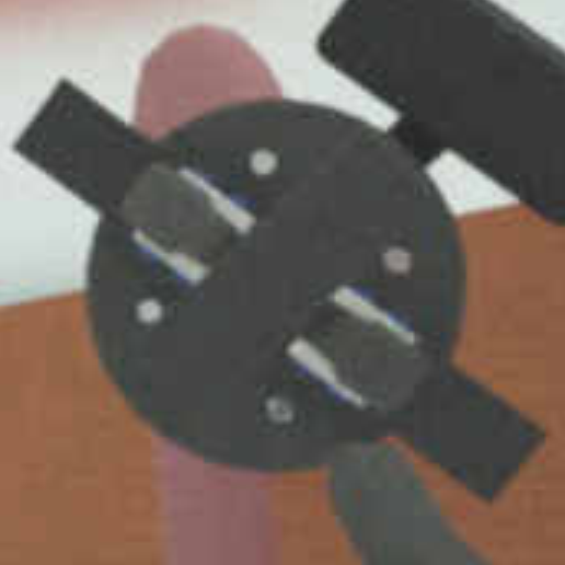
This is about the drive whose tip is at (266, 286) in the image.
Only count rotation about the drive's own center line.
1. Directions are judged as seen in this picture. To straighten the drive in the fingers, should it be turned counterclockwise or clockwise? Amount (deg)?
Counterclockwise, 9.9 degrees
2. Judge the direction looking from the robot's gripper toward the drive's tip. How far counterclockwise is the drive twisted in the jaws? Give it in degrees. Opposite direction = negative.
9.9
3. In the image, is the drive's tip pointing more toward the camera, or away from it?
Toward
